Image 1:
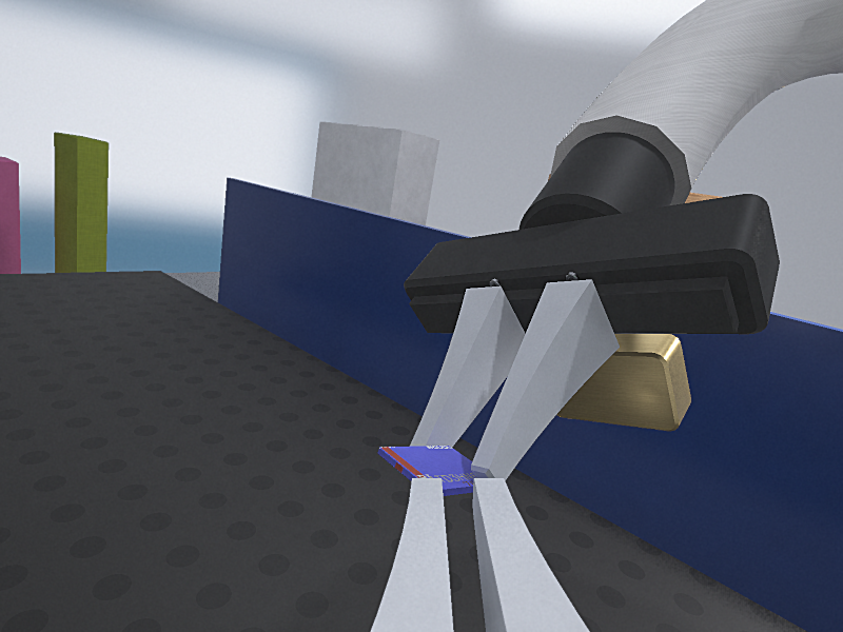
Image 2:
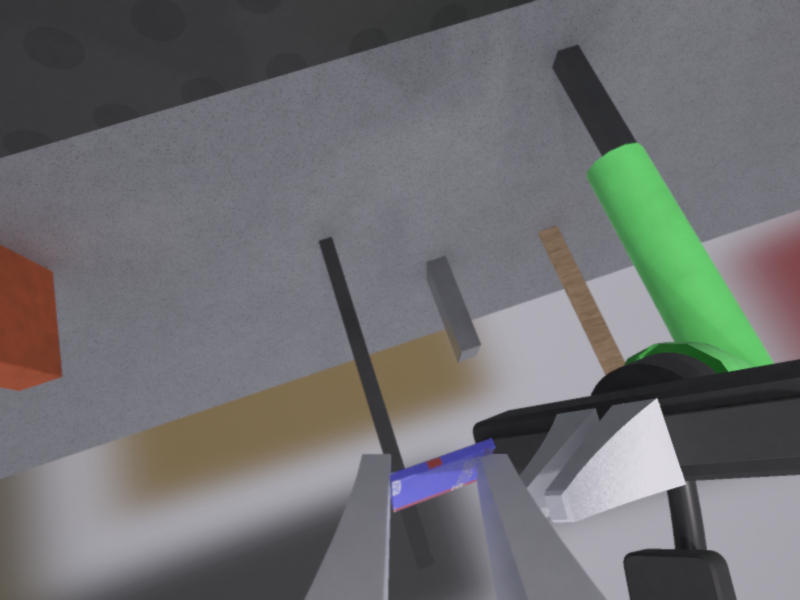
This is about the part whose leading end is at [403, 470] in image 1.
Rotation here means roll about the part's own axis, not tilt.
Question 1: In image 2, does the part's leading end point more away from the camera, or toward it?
away
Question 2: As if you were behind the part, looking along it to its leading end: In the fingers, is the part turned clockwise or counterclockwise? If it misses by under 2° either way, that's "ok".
counterclockwise
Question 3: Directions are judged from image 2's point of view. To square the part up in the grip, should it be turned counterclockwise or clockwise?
clockwise
